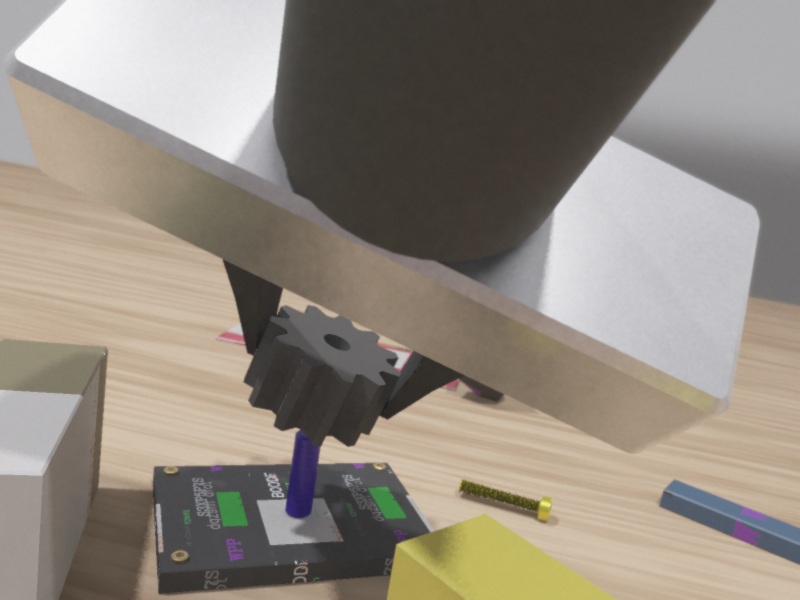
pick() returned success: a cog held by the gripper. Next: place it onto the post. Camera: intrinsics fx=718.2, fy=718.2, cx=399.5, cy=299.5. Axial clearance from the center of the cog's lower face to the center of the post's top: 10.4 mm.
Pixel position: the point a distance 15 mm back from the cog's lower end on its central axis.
(326, 364)
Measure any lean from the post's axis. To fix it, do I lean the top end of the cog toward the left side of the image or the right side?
Left side
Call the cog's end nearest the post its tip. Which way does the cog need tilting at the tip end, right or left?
Right
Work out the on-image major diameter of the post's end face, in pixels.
22
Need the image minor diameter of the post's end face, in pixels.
9
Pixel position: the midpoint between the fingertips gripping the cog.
(325, 370)
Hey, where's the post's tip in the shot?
(309, 432)
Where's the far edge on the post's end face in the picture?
(309, 428)
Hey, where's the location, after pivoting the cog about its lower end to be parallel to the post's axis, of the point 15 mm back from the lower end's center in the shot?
(315, 358)
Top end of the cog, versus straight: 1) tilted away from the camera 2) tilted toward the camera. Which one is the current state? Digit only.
2
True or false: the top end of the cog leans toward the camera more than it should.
True
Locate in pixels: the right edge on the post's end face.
(320, 434)
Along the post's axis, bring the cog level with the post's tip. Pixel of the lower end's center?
(305, 431)
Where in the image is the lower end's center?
(309, 402)
